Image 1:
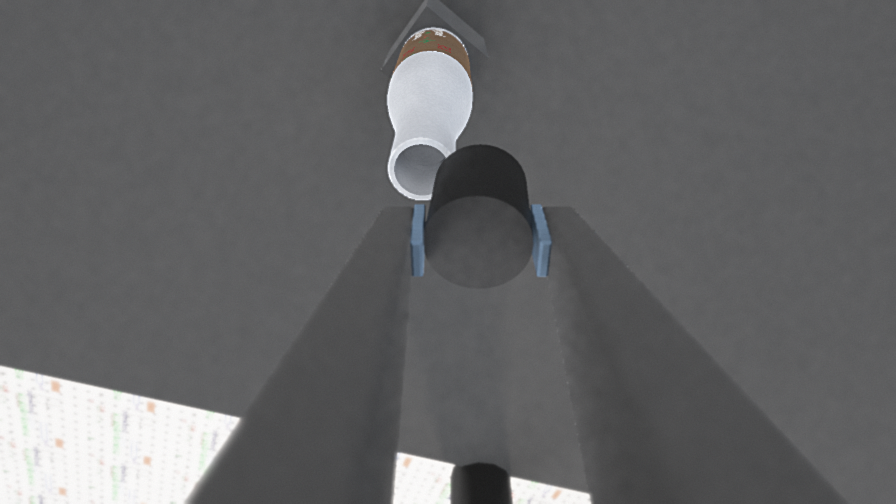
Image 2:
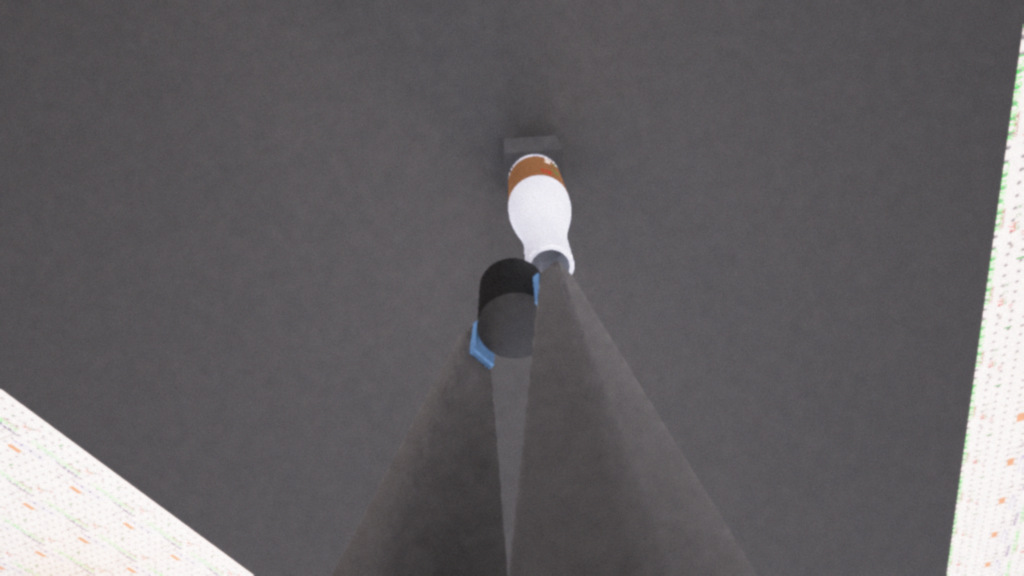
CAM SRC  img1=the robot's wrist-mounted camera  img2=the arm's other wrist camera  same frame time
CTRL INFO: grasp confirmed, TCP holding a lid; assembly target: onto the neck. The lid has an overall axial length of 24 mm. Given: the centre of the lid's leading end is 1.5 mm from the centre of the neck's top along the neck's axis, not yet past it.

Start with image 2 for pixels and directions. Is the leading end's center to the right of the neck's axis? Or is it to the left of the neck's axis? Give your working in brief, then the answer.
Leading end at (512, 287), neck at (550, 267)
Gap along the axis ≈ 1.5 mm
Pushed straight on, it lands at (512, 285)
Its miss has a component of 39.5 px to the left
Scale that way ≈ 3.16 px/mm
Offset = 39.5 / 3.16 = 12.5 mm
=> Left
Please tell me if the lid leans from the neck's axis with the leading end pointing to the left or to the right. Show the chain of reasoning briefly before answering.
Leading end at (512, 287)
20 mm back along its center line: (515, 319)
If it were straight, that would be at (512, 323)
The difference has a component of 2.8 px to the right
At about 3.62 px/mm, that's 2.8 / 3.62 = 0.8 mm
Its back end leans asin(0.8 / 20) = 2° that way, so its leading end points to the left
=> Left
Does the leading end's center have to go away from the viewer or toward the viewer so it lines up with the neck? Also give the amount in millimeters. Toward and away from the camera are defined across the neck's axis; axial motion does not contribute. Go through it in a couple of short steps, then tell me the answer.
Image 2: leading end at (512, 287), neck at (550, 267)
Image 1: leading end at (480, 187), neck at (421, 170)
Let g be the gap along the axis, d the offset away from image 2's camera, and s the offset to the right in image 2
s ≈ -12.5 mm
In image 2 it looks 4.1 mm out along the axis: 0.46 g + 0.88 d + 0.09 s = 4.1
In image 1 it looks 2.0 mm out along the axis: 0.41 g - 0.8 d - 0.43 s = 2.0
Solving: g = 1.7 mm, d = 5.1 mm
=> 5.1 mm toward
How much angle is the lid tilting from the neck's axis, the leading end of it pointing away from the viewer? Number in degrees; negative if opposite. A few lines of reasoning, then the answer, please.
If it were straight, the lid would be seen about 30° from end-on
It's seen about 26° from end-on
Its back end leans 30 - 26 = 4° toward the viewer, so its leading end points away from the viewer
=> 4
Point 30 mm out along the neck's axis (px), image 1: (413, 241)
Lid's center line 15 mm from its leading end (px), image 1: (478, 221)
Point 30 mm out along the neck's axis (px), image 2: (559, 321)
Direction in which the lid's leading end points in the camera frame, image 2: [-0.04, -0.44, 0.90]
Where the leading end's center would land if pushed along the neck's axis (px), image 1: (480, 184)
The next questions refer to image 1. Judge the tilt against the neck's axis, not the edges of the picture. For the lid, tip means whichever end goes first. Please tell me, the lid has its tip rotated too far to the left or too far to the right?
Too far to the right.
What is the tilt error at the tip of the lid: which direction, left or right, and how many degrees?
Right, 4°
